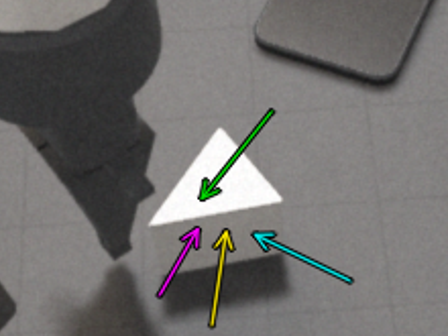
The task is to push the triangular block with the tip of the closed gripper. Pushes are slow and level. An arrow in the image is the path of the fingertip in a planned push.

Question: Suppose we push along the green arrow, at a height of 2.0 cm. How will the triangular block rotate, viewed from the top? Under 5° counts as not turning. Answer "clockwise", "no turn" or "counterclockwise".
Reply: counterclockwise
